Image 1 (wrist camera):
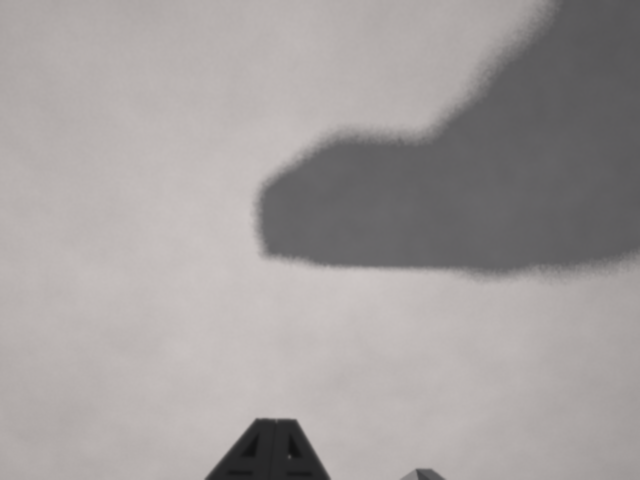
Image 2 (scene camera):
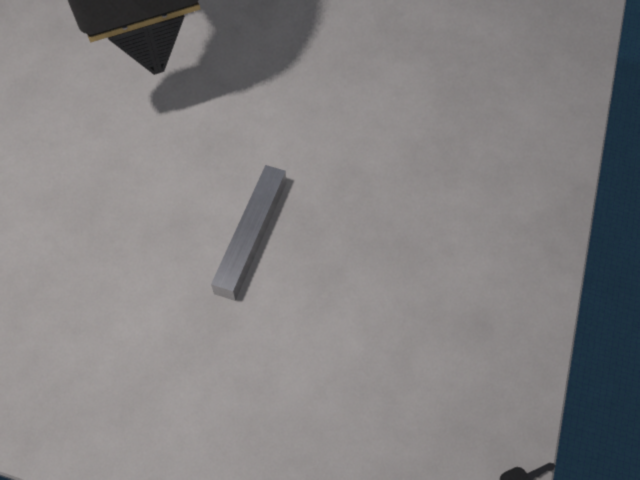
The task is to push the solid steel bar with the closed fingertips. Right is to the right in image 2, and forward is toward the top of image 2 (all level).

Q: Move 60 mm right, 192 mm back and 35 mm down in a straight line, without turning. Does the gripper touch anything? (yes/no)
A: no
